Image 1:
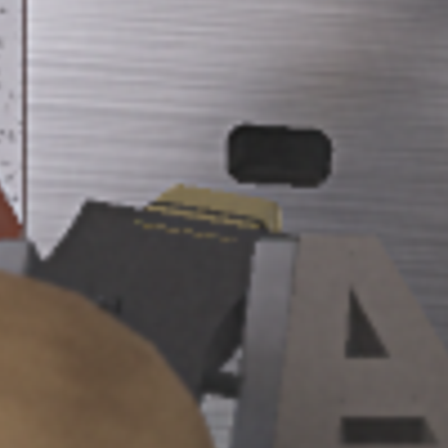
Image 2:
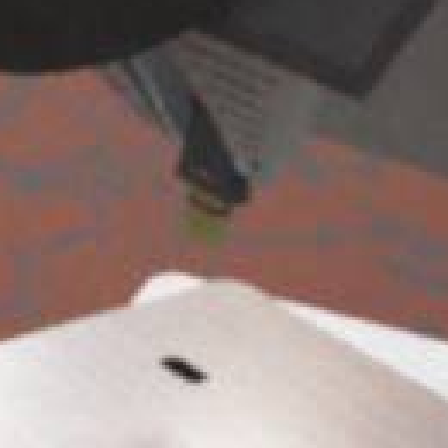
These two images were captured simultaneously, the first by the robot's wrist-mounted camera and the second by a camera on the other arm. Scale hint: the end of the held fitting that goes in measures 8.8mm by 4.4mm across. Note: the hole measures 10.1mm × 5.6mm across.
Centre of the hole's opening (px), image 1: [278, 156]
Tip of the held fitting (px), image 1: [223, 219]
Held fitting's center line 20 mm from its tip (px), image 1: [140, 306]
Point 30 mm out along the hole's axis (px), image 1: [211, 229]
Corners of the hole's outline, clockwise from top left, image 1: [228, 124], [331, 131], [328, 187], [226, 180]
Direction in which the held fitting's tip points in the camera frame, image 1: [0.03, -0.17, 0.98]
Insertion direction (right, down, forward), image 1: [0.01, -0.15, 0.99]
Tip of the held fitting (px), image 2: [205, 237]
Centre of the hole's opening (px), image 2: [183, 369]
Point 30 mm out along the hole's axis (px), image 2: [207, 220]
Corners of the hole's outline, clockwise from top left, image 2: [155, 361], [175, 354], [212, 377], [192, 385]
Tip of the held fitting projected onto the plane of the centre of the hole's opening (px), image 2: [184, 370]
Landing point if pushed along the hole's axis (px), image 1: [280, 156]
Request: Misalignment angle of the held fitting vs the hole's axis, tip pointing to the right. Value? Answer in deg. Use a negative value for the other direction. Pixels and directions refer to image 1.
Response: 1
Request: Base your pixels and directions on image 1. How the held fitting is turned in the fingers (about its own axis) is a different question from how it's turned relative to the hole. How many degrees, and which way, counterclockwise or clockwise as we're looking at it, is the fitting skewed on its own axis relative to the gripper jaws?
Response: 10 degrees clockwise
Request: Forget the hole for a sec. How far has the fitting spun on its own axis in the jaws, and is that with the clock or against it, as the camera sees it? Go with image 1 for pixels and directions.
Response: 10 degrees with the clock
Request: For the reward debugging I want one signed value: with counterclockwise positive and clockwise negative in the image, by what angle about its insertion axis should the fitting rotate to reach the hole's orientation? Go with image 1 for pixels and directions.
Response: 6°
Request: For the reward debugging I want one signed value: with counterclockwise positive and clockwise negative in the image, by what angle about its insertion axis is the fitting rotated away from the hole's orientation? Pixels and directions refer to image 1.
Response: -6°
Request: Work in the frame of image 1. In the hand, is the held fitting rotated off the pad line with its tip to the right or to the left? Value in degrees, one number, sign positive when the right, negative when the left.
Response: 2
